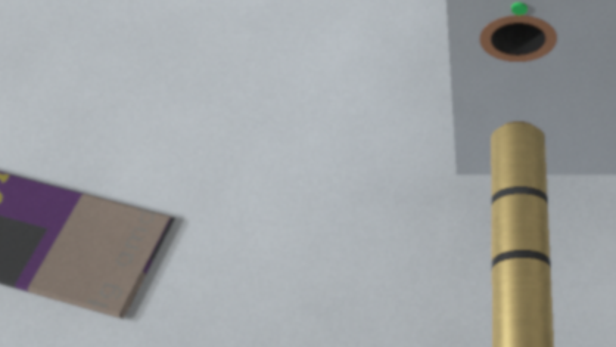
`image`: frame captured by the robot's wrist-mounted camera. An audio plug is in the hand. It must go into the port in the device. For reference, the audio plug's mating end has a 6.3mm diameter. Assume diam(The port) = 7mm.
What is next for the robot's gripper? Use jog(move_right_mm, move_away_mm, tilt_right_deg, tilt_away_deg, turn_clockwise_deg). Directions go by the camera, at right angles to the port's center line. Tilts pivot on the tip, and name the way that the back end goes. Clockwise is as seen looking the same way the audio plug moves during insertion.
jog(0.2, 0.0, 0, 0, 0)

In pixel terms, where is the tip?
(517, 131)

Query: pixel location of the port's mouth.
(518, 39)

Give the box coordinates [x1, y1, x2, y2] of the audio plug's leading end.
[499, 121, 536, 140]

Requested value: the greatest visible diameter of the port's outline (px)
56

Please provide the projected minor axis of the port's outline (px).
34

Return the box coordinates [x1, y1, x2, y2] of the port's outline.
[490, 22, 546, 55]

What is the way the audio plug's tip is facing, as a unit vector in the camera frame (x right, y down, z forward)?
[-0.01, -0.81, 0.59]

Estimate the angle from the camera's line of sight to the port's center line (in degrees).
53

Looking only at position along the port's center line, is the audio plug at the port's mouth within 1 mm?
no

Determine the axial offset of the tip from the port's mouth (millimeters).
13

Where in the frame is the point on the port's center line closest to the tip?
(520, 131)

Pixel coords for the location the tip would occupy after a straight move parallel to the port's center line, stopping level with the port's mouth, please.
(516, 39)

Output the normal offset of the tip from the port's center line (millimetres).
0
